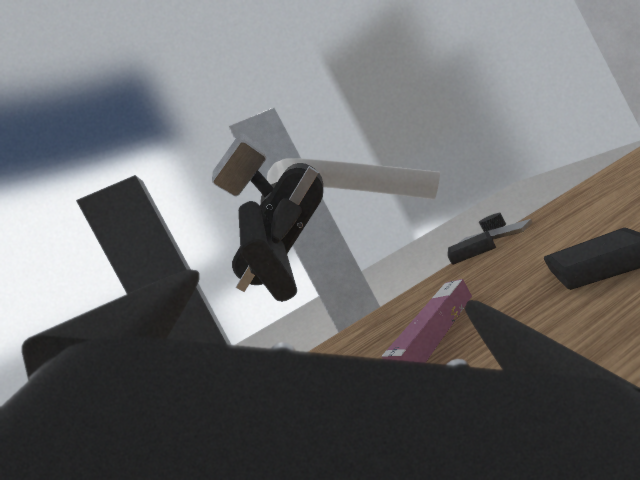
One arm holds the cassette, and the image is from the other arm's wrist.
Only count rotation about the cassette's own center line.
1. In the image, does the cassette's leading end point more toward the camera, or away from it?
Toward
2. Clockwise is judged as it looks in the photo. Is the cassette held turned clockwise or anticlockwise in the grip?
Clockwise
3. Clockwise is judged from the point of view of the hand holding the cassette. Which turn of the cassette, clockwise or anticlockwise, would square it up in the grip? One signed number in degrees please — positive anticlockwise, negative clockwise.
-31.8
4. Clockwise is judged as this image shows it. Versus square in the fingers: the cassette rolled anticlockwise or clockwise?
Clockwise
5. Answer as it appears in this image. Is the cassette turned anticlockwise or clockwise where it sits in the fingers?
Clockwise
